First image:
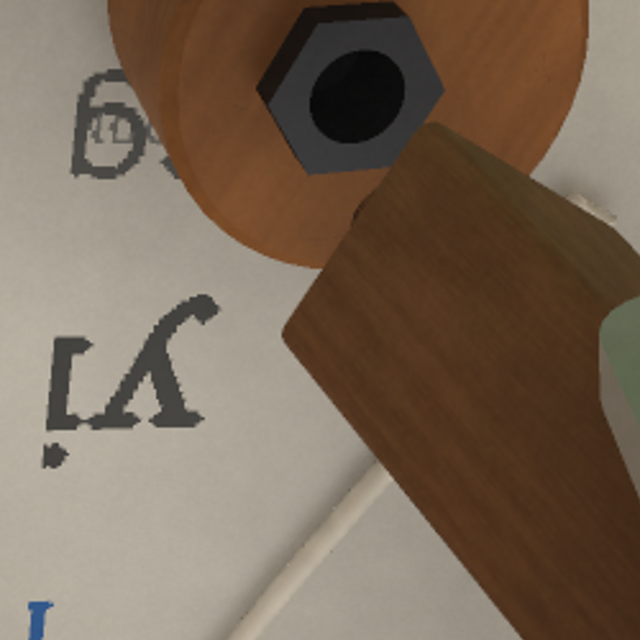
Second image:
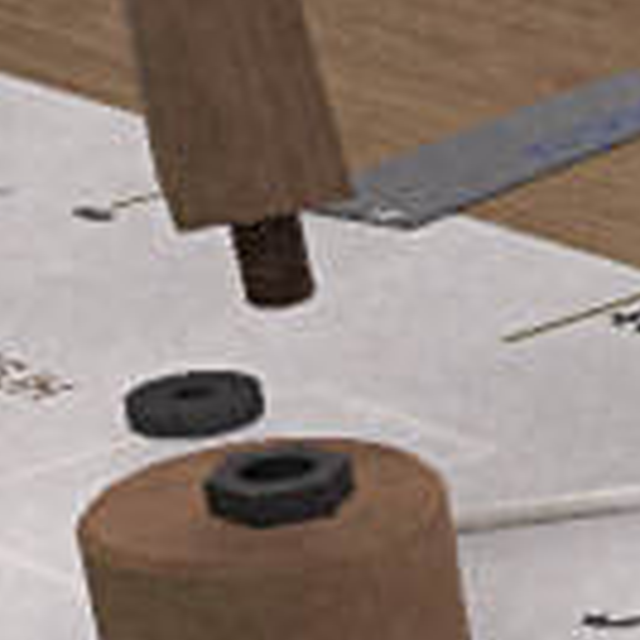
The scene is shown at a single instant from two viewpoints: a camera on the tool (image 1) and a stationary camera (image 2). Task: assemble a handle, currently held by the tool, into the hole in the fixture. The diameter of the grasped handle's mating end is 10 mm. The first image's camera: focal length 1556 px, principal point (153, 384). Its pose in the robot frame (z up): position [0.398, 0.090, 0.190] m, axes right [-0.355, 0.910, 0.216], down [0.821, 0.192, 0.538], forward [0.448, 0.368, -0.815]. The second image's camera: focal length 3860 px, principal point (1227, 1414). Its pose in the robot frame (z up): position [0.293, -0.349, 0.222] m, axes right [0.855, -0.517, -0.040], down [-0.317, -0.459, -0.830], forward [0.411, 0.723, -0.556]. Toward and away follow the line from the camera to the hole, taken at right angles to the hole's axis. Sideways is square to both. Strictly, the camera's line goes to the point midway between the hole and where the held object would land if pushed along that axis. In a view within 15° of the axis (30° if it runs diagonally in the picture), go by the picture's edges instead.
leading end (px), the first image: (396, 224)
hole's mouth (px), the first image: (357, 97)
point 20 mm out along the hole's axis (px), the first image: (421, 174)
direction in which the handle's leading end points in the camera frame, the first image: [-0.19, -0.46, 0.87]
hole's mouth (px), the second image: (276, 469)
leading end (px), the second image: (281, 296)
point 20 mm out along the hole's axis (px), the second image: (250, 327)
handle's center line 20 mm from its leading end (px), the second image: (246, 152)
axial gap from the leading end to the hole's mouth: 24.0 mm
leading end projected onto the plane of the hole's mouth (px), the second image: (312, 467)
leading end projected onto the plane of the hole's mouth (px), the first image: (322, 127)

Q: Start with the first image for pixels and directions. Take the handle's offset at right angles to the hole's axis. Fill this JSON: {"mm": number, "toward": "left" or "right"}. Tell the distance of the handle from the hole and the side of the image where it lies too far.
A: {"mm": 5.0, "toward": "left"}

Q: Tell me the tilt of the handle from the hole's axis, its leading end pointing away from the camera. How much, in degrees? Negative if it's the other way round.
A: 5.3

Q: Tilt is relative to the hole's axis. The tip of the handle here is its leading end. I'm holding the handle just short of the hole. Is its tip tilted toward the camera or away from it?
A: Away from the camera.
